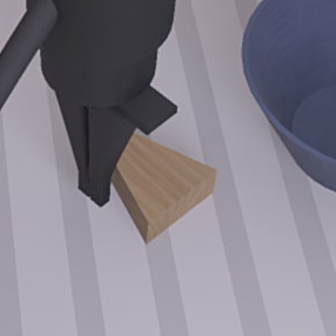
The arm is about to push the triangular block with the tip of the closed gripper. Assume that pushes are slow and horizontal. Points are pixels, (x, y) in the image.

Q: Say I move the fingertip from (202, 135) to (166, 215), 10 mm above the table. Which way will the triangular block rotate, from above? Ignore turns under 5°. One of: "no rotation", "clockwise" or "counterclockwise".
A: clockwise
